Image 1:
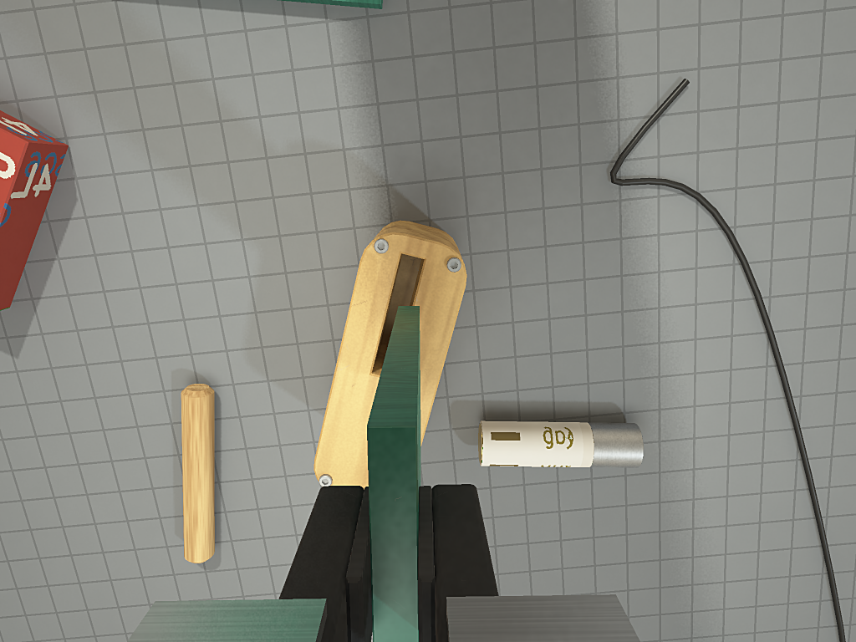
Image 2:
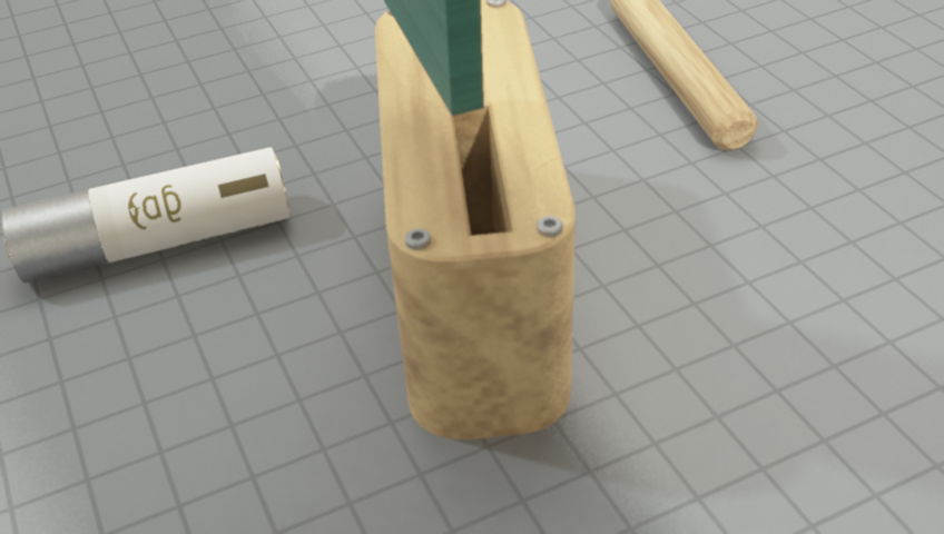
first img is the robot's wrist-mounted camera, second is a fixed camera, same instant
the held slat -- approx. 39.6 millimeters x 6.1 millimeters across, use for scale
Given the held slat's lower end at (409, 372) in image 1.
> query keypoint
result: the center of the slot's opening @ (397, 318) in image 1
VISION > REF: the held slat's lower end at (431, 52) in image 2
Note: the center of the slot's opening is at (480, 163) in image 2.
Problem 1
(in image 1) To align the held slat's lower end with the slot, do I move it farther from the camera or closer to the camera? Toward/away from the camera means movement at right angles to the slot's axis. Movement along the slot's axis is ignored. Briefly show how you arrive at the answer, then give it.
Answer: Image 1: tip at (409, 372), slot at (397, 318)
Image 2: tip at (431, 52), slot at (480, 163)
Let g be the gap along the axis, d the offset away from image 1's camera, and s the offset to the right in image 1
s ≈ 6.4 mm
In image 1 it looks 14.7 mm out along the axis: 0.25 g + 0.97 d - 0.07 s = 14.7
In image 2 it looks 21.1 mm out along the axis: 0.81 g + 0.58 d - 0.1 s = 21.1
Solving: g = 19.2 mm, d = 10.7 mm
Answer: Closer
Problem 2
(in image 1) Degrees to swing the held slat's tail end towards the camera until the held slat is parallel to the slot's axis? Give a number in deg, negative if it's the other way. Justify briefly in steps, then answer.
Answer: Tip at (409, 372)
50 mm back along its center line: (405, 435)
If it were straight, that would be at (402, 451)
The difference has a component of 16.5 px closer to the camera
At about 4.38 px/mm, that's 16.5 / 4.38 = 3.8 mm
Its tail end leans asin(3.8 / 50) = 4° that way, so its tip points farther from the camera
Answer: -4
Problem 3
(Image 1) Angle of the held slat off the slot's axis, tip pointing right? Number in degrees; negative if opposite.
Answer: 0
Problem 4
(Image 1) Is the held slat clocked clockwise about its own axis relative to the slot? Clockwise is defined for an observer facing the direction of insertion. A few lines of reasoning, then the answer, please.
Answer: Across its tip, its midline runs from (399, 372) to (420, 372)
Matched to the slot, that would run from (399, 369) to (419, 374)
So it's rolled about 15° counterclockwise
Answer: No
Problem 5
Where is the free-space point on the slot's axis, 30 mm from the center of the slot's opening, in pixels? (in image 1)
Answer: (391, 345)
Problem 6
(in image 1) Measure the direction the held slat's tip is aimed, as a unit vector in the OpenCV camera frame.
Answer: [-0.01, -0.17, 0.98]
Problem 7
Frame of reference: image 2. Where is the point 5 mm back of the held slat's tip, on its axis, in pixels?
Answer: (429, 29)
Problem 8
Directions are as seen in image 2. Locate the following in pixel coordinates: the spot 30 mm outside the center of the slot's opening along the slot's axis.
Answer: (473, 23)
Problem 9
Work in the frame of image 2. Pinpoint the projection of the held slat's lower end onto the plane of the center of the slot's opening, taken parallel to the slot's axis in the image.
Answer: (437, 137)
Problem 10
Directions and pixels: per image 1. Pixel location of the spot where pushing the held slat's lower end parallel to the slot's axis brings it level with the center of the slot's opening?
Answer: (411, 352)
